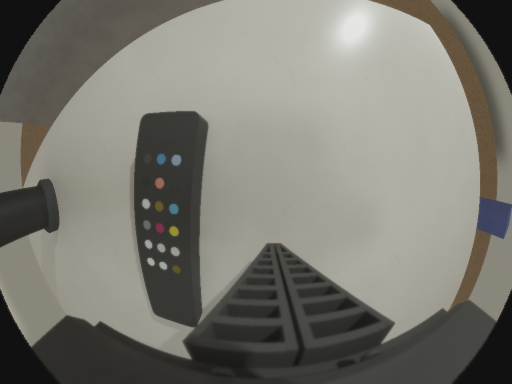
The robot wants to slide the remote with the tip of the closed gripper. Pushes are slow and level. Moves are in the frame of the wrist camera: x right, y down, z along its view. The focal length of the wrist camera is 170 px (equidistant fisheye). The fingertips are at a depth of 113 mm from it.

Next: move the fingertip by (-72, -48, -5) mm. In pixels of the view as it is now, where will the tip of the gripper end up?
(170, 178)

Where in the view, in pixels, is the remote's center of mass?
(167, 238)

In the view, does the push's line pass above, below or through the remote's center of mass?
Above it

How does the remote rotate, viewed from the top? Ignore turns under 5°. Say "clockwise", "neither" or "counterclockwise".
counterclockwise
